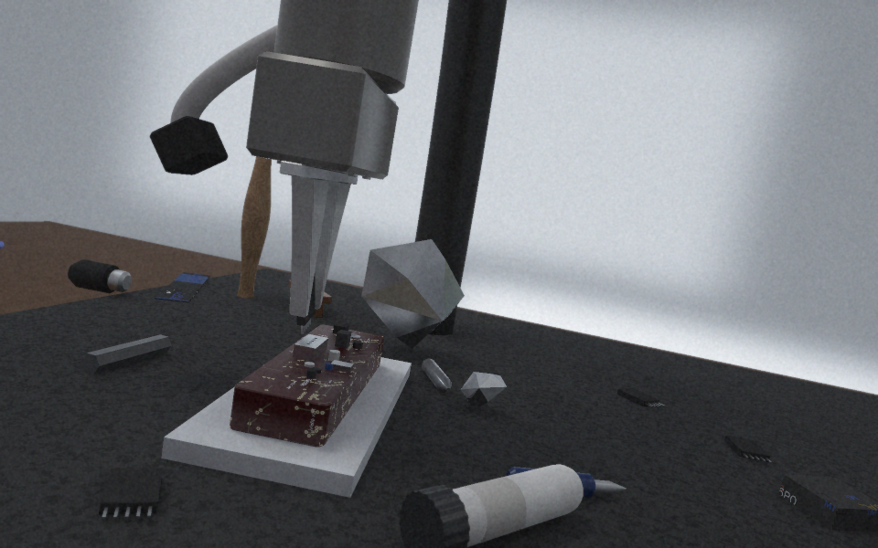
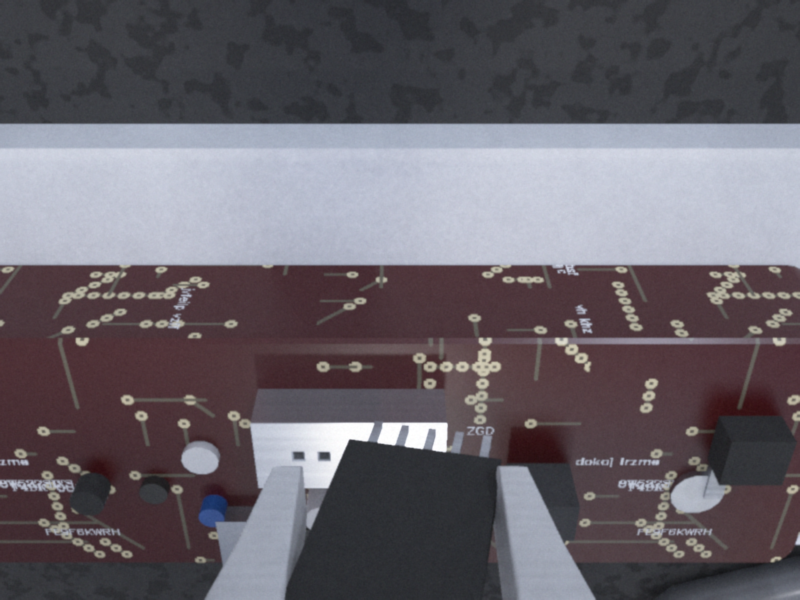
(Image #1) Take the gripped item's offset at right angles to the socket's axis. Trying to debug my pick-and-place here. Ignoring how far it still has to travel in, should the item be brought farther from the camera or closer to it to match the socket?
Closer

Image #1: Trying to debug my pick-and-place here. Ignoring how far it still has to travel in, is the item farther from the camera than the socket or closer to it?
Farther

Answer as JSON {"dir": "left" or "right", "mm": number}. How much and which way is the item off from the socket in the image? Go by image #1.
{"dir": "left", "mm": 4}

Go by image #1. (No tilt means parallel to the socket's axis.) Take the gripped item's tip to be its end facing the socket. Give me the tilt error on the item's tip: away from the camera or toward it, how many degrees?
Away from the camera, 10.2°

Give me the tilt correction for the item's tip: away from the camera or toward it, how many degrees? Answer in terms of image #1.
Toward the camera, 10.2°

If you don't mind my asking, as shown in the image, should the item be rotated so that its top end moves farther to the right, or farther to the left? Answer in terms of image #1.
Its top end should move 7.4° farther to the right.

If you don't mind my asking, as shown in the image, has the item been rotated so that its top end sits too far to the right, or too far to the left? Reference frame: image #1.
Its top end sits 7.4° too far to the left.
